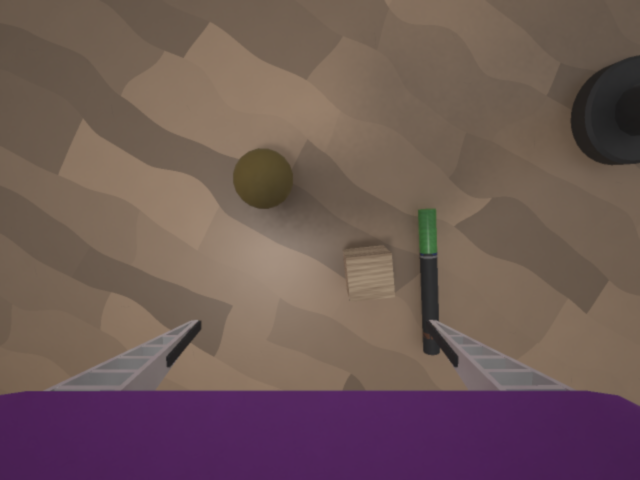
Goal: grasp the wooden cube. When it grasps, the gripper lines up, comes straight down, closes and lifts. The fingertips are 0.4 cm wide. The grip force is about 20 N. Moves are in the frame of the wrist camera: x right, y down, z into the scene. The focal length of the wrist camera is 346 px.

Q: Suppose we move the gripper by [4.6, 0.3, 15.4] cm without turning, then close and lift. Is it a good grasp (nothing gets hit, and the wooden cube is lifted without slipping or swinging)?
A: Yes
